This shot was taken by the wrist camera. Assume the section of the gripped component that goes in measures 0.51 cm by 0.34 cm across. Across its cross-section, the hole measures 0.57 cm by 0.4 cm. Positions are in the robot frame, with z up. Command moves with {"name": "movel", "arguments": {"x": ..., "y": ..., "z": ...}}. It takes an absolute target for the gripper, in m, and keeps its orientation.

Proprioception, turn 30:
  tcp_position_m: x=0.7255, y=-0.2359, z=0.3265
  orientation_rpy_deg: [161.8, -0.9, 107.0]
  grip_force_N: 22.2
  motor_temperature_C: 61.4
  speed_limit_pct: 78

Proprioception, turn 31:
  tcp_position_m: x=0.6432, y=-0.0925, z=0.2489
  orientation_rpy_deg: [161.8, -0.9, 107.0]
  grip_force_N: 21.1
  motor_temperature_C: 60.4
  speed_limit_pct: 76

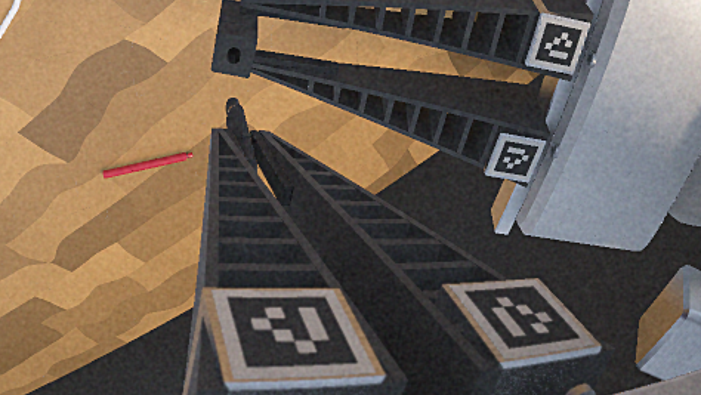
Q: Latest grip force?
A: 21.1 N
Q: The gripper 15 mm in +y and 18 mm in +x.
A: {"name": "movel", "arguments": {"x": 0.6612, "y": -0.0775, "z": 0.2489}}
